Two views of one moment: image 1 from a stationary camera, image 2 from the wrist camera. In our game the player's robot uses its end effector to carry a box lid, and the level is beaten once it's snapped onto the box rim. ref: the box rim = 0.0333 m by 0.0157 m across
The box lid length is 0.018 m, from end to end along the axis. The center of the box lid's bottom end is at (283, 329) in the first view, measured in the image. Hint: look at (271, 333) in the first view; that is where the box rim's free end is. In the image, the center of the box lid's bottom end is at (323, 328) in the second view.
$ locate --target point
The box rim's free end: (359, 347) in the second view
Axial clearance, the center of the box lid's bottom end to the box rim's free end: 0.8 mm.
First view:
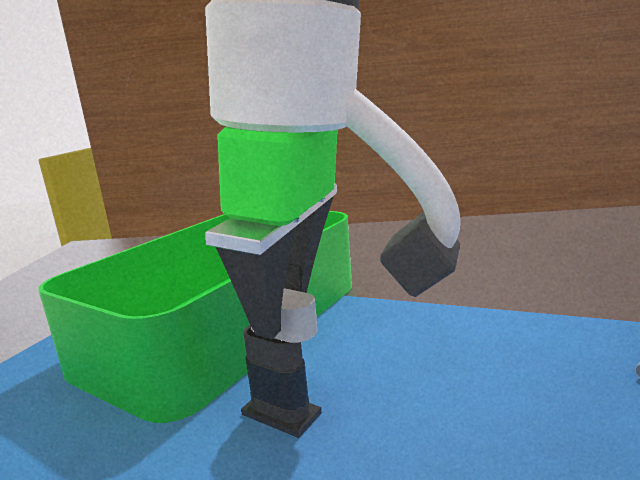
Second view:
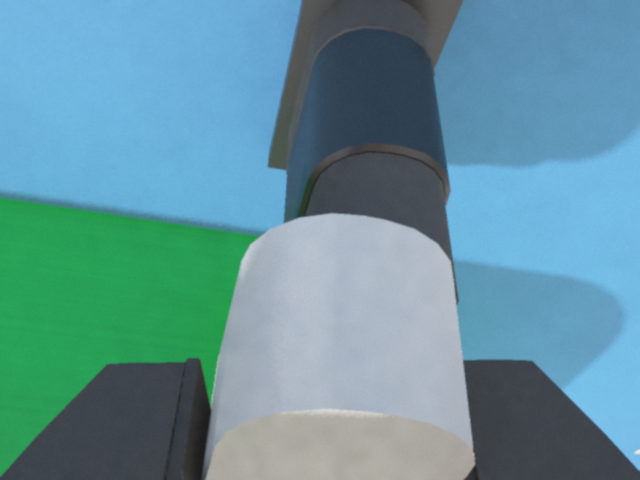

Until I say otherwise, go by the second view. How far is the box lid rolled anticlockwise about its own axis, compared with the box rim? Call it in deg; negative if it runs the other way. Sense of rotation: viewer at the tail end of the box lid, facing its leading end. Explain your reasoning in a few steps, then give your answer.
Across its leading end, its midline runs from (228, 313) to (413, 342)
Matched to the box rim, that would run from (228, 314) to (413, 341)
So it's rolled about 1° clockwise
Answer: -1

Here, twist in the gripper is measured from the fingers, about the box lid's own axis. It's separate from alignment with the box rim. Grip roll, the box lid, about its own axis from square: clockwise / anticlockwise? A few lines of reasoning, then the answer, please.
Across its leading end, its midline runs from (228, 313) to (413, 342)
Square in the fingers, that would run from (228, 325) to (418, 331)
So it's rolled about 14° clockwise
Answer: Clockwise

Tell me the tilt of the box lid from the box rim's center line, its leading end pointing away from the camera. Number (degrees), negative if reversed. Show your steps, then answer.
If it were straight, the box lid would be seen about 58° from end-on
It's seen about 58° from end-on
Its tail end leans 58 - 58 = 0°
Answer: 0

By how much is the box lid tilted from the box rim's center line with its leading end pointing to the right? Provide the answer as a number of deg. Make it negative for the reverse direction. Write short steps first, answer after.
Leading end at (323, 328)
10 mm back along its center line: (319, 414)
If it were straight, that would be at (321, 414)
The difference has a component of 1.7 px to the left
At about 10.07 px/mm, that's 1.7 / 10.07 = 0.2 mm
Its tail end leans asin(0.2 / 10) = 1° that way, so its leading end points to the right
Answer: 1

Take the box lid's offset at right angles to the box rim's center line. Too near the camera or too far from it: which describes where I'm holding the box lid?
Too near the camera.

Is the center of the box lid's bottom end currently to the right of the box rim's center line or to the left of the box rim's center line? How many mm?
4.1 mm left

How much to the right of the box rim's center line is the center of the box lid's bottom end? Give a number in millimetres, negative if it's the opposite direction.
-4.1

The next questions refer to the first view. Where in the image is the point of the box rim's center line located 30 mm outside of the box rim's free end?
(264, 280)

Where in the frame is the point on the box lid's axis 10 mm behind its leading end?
(281, 311)

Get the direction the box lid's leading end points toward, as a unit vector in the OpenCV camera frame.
[0.07, 0.95, 0.29]

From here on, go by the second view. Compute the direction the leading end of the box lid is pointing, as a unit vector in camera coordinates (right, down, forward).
[0.03, -0.77, 0.64]

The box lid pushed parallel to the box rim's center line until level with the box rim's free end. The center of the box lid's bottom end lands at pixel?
(323, 322)

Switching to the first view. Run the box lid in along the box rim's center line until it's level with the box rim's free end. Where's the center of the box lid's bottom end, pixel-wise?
(283, 330)
